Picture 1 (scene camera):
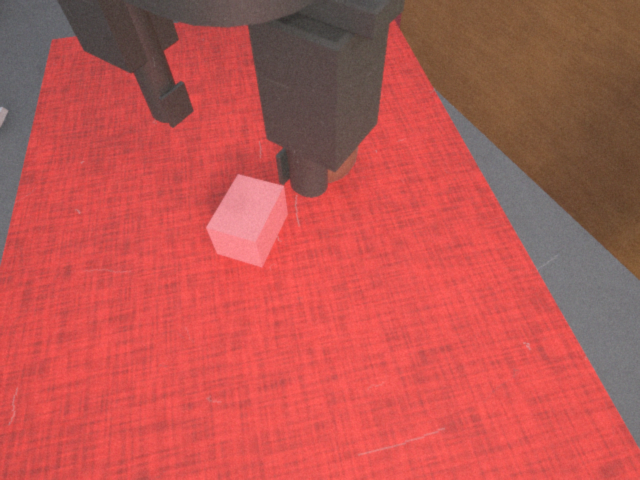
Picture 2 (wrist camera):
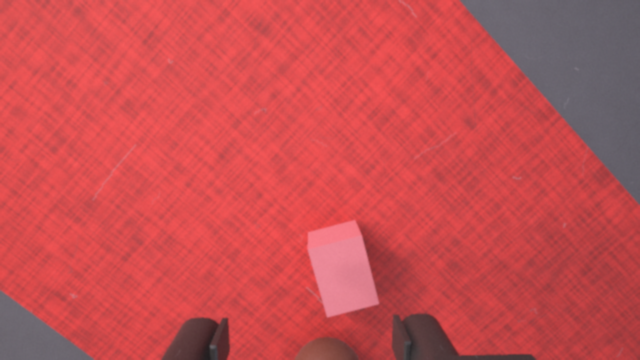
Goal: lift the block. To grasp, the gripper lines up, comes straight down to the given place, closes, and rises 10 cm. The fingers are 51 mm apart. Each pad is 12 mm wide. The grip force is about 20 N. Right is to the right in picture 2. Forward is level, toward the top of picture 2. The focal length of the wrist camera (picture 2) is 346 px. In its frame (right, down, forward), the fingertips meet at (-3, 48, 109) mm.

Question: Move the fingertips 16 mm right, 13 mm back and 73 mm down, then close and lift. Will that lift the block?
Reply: Yes.
